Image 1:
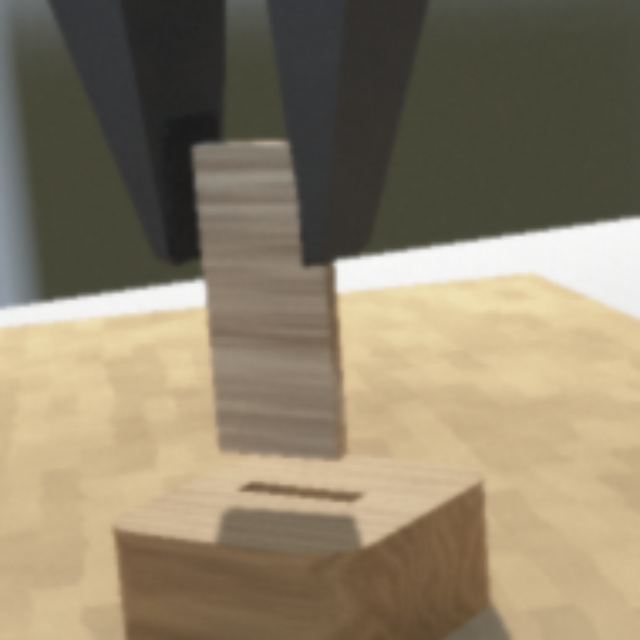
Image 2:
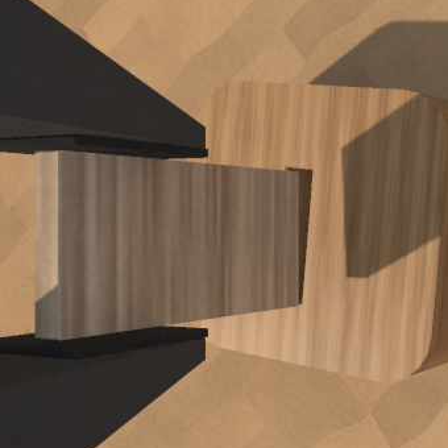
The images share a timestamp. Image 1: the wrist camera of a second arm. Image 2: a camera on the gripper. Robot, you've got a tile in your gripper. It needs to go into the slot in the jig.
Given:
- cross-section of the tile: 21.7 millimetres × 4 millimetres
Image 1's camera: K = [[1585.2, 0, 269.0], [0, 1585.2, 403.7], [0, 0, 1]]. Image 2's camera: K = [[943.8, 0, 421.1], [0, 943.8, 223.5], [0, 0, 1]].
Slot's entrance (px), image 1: (299, 491)
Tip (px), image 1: (282, 453)
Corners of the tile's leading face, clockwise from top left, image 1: (218, 452), (230, 445), (348, 455), (337, 462)
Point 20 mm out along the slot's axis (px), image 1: (290, 374)
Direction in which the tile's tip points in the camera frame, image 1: [0.07, 0.97, 0.25]
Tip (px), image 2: (288, 238)
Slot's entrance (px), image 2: (293, 235)
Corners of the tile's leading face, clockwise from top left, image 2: (278, 172), (299, 171), (299, 306), (278, 305)
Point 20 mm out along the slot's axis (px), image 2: (219, 239)
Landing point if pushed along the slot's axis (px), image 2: (314, 237)
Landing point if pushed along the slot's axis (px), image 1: (286, 499)
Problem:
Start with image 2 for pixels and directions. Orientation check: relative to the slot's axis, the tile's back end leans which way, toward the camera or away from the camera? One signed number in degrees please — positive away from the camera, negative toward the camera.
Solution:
-1
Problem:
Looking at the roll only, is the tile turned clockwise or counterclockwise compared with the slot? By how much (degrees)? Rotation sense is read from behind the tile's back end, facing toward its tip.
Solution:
Counterclockwise, 6 deg
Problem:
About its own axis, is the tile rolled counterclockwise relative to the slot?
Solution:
Yes
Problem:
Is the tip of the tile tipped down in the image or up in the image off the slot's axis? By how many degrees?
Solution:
Down, 1 deg
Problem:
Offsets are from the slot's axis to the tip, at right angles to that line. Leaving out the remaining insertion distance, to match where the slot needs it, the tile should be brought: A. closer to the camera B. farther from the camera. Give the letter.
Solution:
B
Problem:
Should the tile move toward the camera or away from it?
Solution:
away
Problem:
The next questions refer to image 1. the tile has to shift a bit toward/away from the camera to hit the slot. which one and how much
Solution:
away, 3.6 mm
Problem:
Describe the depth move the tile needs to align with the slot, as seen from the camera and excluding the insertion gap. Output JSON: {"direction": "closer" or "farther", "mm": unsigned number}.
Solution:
{"direction": "farther", "mm": 3.6}
